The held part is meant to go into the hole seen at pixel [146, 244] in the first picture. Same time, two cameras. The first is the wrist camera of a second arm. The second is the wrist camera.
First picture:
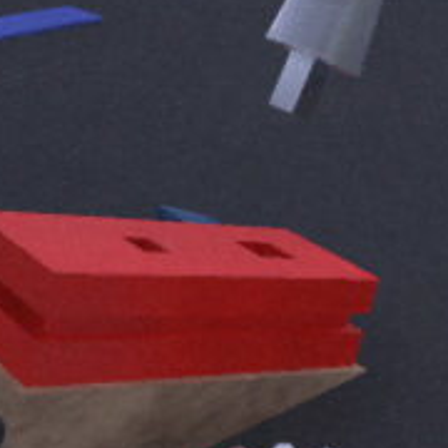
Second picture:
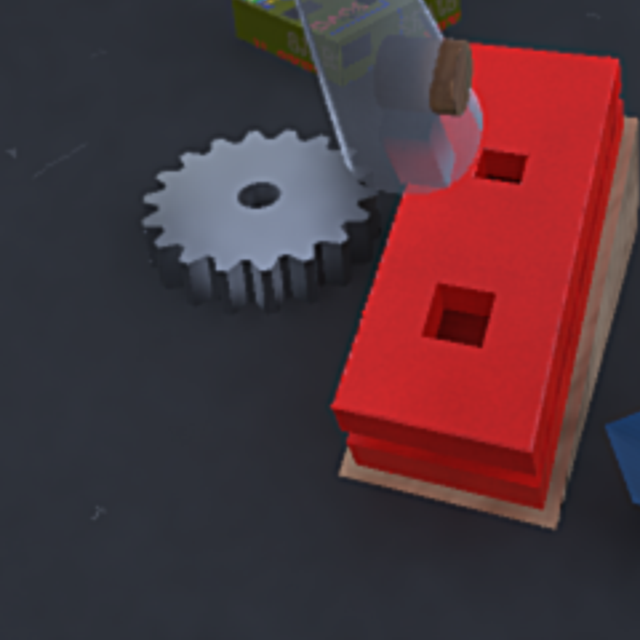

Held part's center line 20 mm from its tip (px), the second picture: (399,103)
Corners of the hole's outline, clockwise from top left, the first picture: (121,236), (148,237), (172,252), (144,251)
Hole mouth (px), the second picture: (500,165)
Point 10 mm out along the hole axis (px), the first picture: (160,194)
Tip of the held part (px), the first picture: (288,112)
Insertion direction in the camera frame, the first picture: [-0.27, 0.96, 0.07]
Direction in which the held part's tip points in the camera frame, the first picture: [-0.39, 0.92, -0.06]
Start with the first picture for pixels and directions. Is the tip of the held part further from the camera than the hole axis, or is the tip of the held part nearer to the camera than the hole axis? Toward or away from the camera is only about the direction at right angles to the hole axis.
Further
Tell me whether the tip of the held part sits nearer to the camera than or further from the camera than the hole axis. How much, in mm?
Further, 13.8 mm
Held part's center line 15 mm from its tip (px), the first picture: (317,44)
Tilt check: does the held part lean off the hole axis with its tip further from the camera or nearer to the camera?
Nearer
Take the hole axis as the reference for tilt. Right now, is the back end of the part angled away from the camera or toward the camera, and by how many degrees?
Away from the camera, 6 degrees
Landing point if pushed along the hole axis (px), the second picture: (456,281)
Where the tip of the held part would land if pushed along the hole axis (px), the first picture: (249,252)
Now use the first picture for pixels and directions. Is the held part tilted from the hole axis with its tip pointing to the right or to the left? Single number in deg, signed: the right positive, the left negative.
-8
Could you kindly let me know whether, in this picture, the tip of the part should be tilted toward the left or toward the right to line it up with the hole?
The tip should be tilted toward the right.
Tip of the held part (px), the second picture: (428,170)
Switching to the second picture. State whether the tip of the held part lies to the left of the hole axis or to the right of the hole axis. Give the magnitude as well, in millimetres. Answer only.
Left, 11.5 mm
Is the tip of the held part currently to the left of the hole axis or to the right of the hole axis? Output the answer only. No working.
Left
